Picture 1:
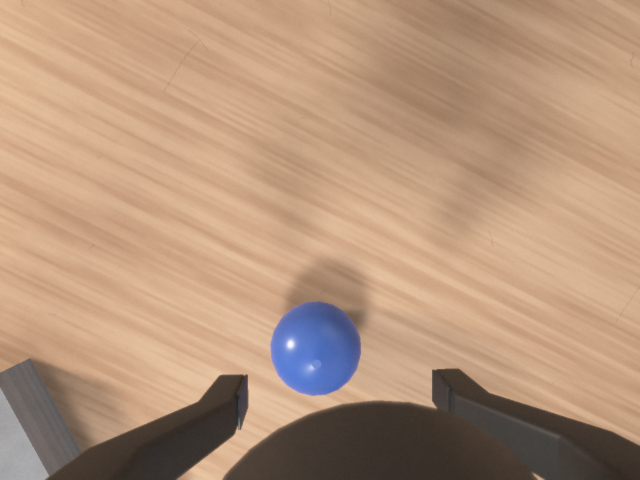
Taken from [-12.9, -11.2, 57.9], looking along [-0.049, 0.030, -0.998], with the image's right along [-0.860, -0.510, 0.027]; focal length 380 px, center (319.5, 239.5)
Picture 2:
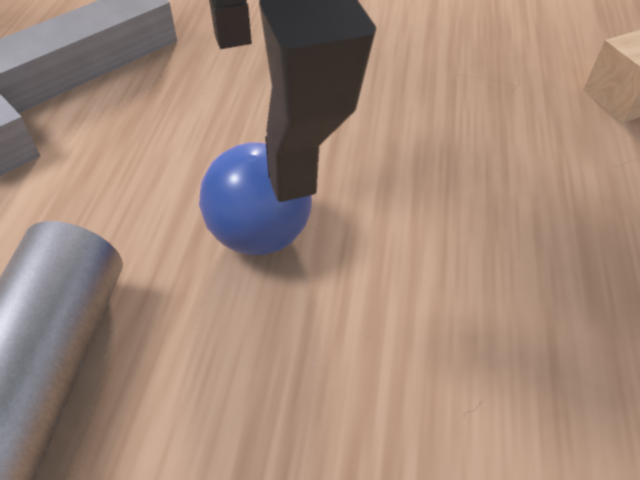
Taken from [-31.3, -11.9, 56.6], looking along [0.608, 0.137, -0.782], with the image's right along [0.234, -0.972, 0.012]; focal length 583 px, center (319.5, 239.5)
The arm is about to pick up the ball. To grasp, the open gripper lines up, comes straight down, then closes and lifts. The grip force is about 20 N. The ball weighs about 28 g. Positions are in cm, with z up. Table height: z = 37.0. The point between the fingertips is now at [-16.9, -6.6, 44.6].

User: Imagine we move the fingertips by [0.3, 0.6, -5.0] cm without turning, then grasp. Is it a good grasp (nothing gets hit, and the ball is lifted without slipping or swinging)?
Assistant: Yes.

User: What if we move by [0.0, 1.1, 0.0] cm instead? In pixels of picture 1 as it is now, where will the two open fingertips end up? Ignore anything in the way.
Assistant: [232, 416] and [415, 411]

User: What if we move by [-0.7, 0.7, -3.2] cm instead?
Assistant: [266, 378] and [414, 374]

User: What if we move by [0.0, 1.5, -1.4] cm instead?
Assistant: [234, 407] and [400, 403]

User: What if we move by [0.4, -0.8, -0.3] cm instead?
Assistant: [251, 361] and [430, 356]

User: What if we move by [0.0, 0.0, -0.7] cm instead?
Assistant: [251, 382] and [425, 377]

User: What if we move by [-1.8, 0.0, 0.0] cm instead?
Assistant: [291, 413] and [472, 408]

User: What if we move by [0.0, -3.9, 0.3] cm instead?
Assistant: [304, 298] and [493, 293]
